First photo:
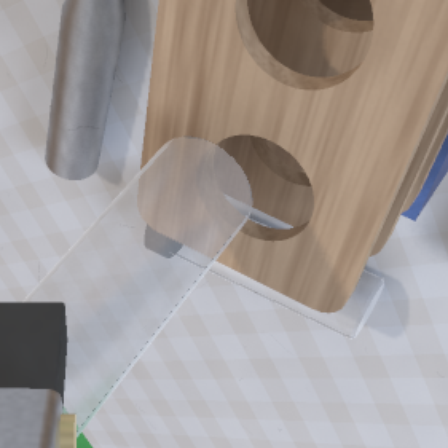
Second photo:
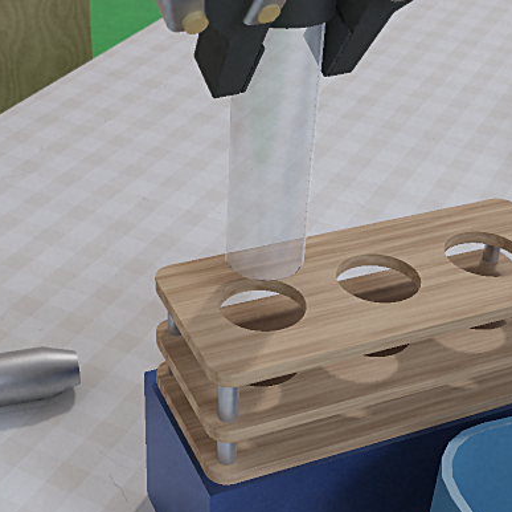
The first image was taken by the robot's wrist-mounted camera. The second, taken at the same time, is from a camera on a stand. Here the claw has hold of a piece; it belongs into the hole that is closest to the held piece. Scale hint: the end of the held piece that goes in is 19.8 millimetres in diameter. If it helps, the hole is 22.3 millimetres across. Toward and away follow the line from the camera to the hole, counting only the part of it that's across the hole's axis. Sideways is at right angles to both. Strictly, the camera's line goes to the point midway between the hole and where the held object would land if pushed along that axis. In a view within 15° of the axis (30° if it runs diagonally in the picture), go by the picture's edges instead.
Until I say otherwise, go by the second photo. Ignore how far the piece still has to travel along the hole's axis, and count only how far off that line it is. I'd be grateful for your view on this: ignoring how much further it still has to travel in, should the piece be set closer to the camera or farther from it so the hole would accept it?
closer

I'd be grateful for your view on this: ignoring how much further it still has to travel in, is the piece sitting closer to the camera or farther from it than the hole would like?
farther
